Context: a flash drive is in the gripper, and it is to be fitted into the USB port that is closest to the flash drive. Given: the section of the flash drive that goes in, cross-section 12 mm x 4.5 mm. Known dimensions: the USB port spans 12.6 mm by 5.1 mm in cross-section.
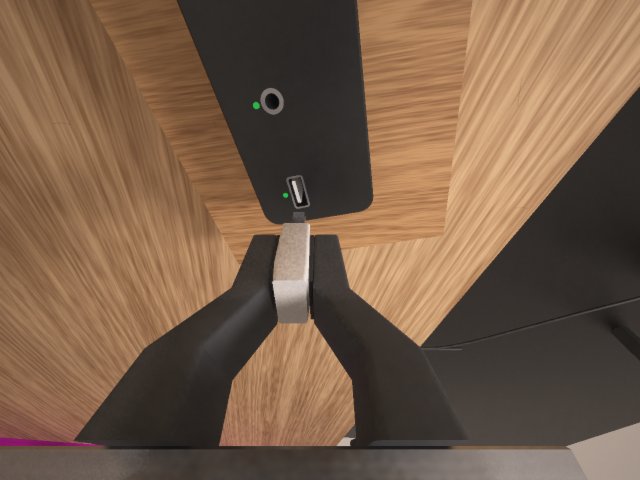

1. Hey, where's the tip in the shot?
(299, 226)
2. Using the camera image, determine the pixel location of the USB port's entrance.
(298, 192)
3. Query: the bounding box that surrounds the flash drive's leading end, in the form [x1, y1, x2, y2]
[292, 211, 306, 239]
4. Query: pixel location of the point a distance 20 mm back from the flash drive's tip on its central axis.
(295, 260)
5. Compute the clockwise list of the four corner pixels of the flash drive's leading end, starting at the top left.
(292, 211), (305, 211), (306, 239), (294, 239)
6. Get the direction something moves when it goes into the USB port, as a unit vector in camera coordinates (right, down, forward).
[0.03, -0.61, 0.79]
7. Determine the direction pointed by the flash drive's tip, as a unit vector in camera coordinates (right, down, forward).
[-0.01, -0.58, 0.82]
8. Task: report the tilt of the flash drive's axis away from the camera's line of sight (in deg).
32.2
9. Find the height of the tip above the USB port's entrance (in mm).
12.9
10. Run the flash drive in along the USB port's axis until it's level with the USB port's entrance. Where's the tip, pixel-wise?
(302, 208)
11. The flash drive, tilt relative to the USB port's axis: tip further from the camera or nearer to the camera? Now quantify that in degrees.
2.9° further
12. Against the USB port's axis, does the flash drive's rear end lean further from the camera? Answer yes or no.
no
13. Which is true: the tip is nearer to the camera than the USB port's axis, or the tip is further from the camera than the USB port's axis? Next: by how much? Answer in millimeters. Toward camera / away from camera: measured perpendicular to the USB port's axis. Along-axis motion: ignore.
6.8 mm further
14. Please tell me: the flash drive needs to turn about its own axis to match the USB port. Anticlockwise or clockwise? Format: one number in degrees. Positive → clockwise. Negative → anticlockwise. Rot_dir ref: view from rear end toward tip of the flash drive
-12.0
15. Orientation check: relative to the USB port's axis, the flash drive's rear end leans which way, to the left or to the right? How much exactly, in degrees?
1.7° right
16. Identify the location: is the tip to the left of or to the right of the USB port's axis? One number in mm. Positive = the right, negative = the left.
2.8
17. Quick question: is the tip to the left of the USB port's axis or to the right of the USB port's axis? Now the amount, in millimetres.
2.8 mm right
